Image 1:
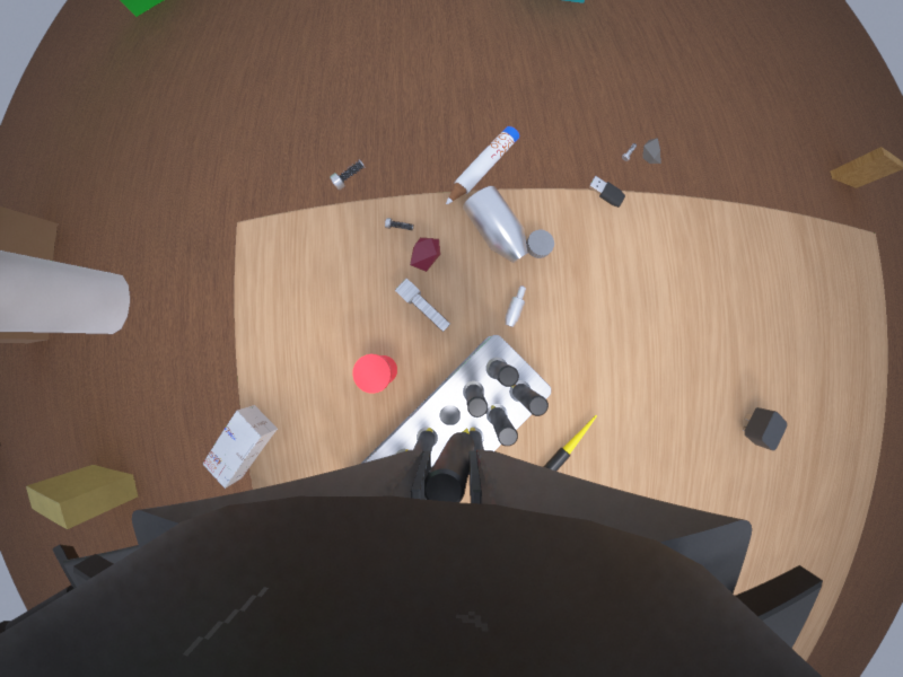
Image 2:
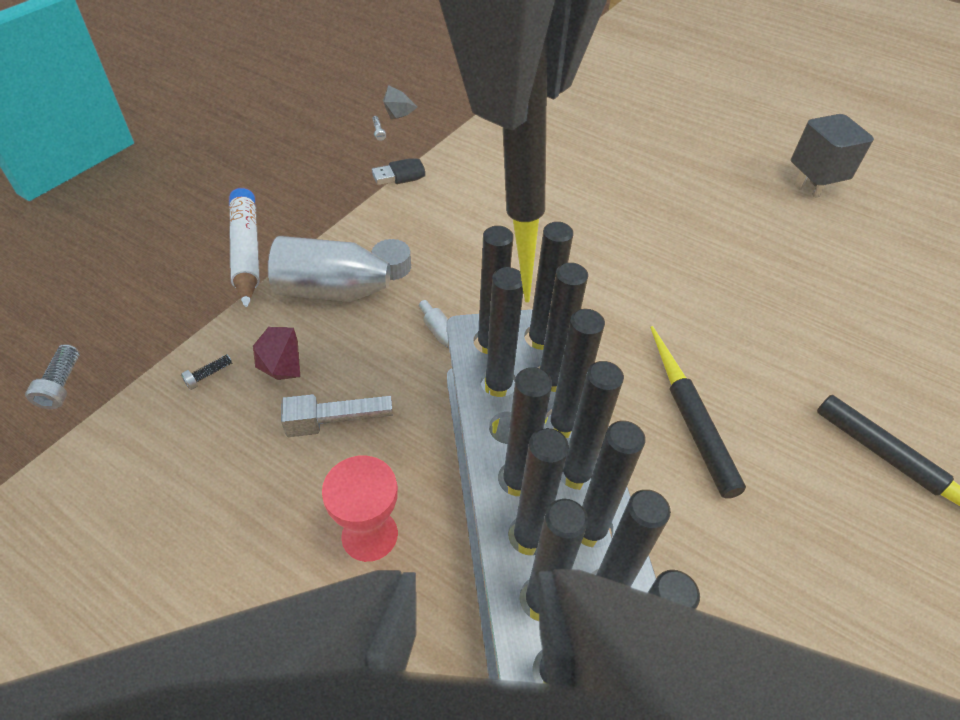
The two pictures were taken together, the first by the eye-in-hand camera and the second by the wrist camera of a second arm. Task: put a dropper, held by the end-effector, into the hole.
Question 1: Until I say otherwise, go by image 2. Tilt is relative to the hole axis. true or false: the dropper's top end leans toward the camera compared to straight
true

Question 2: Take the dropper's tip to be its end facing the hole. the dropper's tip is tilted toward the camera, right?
no

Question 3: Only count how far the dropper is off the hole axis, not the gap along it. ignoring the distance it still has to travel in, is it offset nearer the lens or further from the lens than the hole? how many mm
further from the lens, 11.3 mm

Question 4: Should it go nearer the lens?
Yes

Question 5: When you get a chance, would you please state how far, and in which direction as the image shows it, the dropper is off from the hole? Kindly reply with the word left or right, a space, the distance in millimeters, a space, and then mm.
right 1.2 mm

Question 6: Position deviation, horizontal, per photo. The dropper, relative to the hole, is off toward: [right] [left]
Right

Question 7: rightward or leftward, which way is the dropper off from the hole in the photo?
rightward

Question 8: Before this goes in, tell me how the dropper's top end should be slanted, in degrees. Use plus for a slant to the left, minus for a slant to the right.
-5.6°

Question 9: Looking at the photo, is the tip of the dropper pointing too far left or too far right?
It's pointing too far right.

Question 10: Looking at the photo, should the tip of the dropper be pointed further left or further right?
It should be pointed further left.
